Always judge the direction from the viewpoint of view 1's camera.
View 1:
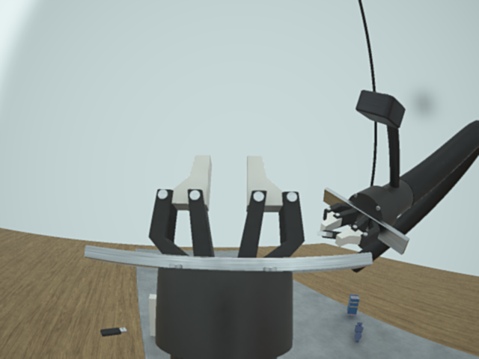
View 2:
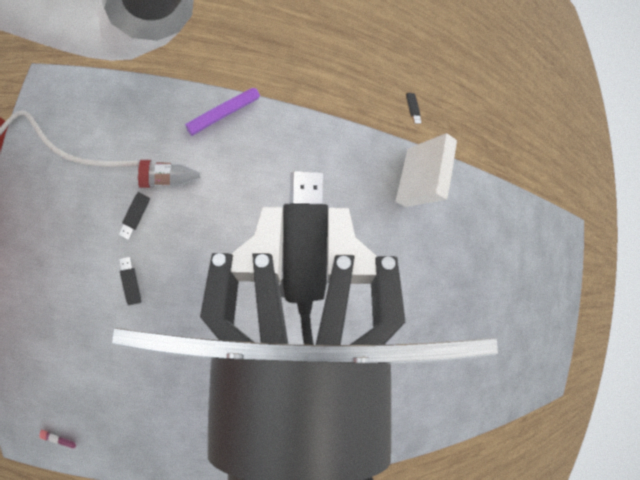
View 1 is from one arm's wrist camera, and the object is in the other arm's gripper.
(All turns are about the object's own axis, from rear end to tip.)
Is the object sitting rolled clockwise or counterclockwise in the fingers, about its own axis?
Counterclockwise
